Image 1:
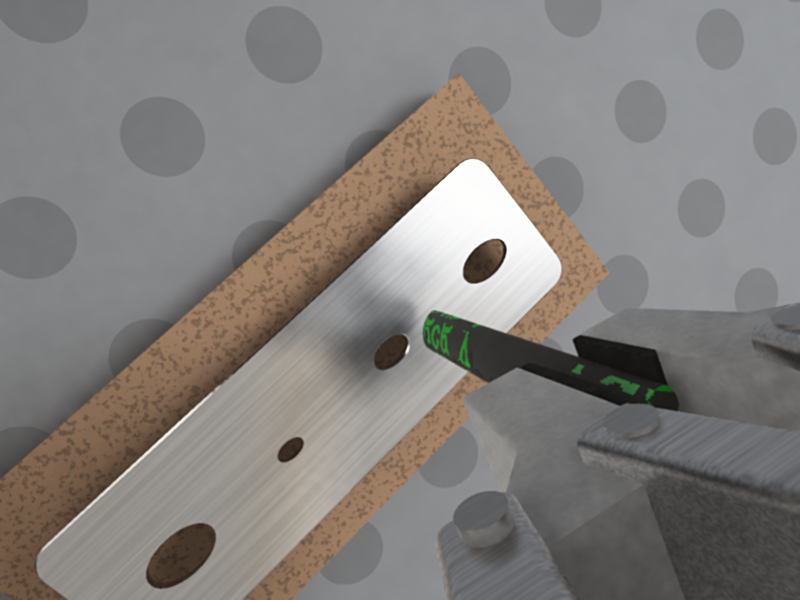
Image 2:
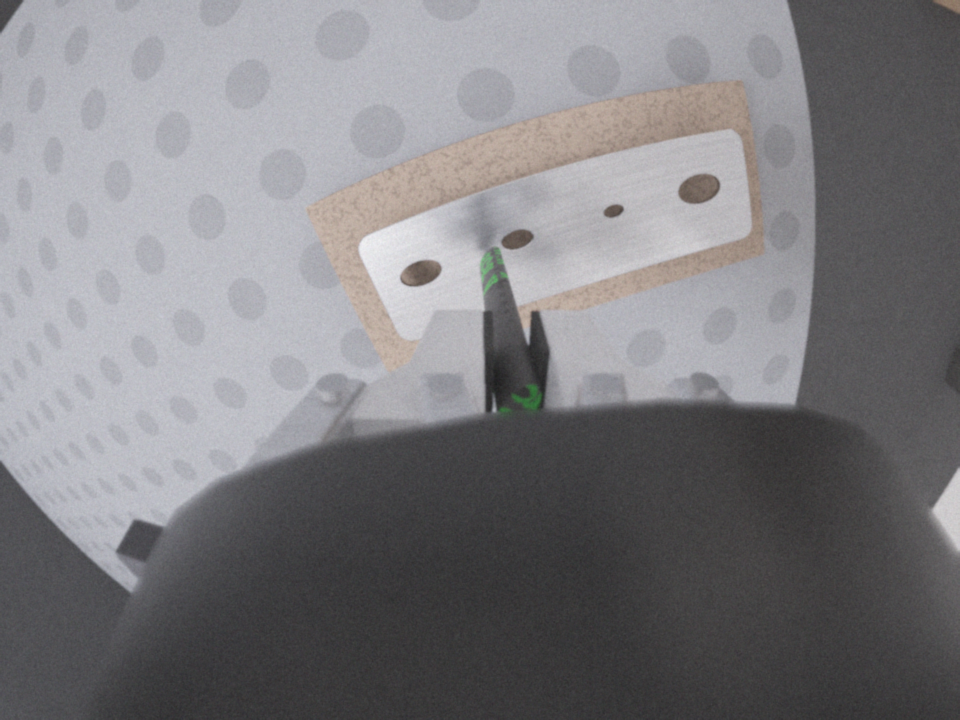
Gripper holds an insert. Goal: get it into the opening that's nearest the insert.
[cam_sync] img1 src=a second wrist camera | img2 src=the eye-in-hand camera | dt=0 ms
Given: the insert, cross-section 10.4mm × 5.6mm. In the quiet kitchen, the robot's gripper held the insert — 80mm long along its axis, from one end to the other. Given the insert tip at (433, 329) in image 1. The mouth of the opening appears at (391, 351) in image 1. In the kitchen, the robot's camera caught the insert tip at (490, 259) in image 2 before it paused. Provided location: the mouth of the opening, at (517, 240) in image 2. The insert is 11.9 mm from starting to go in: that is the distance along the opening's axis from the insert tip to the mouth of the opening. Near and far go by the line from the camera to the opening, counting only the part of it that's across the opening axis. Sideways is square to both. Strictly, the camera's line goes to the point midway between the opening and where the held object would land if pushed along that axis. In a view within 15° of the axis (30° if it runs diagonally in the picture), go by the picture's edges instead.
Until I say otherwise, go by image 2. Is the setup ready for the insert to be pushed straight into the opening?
Not yet. Turn the insert 40° clockwise, as seen from its tail end. Shift the insert 1.12 cm to the right. Then push it straight in.

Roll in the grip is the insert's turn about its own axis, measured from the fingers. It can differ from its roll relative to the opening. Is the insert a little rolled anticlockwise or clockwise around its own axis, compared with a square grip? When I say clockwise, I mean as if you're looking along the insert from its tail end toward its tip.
clockwise

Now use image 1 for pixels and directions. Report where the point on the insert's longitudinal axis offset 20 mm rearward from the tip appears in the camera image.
(461, 342)

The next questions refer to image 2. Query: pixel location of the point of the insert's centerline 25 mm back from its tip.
(495, 286)

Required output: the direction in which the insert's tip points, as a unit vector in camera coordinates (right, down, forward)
[-0.04, -0.52, 0.85]

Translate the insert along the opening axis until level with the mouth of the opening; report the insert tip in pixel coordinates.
(488, 249)

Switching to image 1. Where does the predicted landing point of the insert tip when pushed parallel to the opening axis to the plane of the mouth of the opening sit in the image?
(419, 323)
